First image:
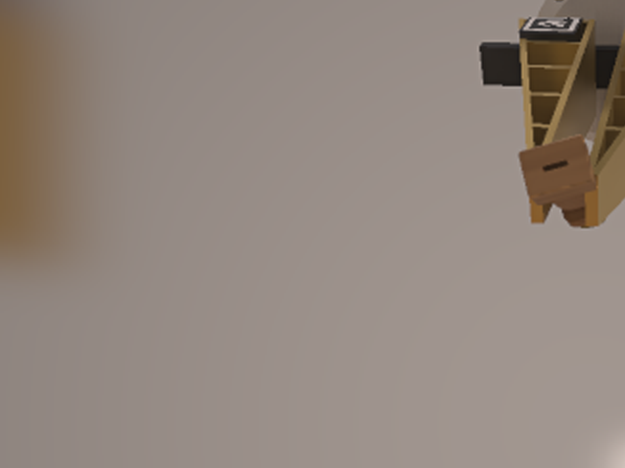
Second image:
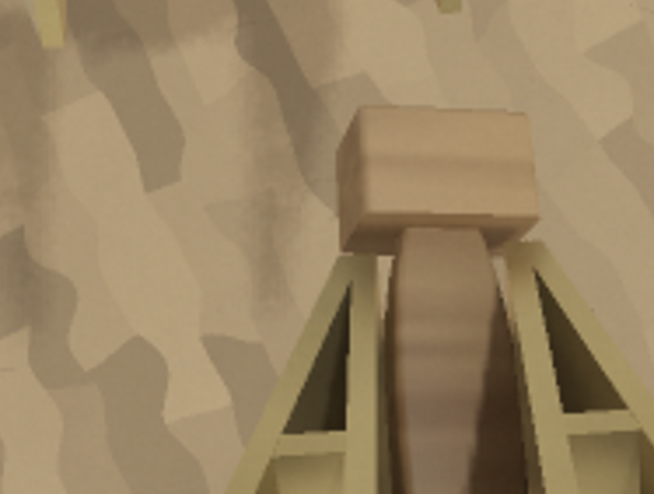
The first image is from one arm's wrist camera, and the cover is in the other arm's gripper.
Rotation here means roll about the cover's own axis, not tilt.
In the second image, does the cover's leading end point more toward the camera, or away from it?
Away
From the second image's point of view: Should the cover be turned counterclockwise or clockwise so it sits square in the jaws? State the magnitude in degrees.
17.5 degrees counterclockwise
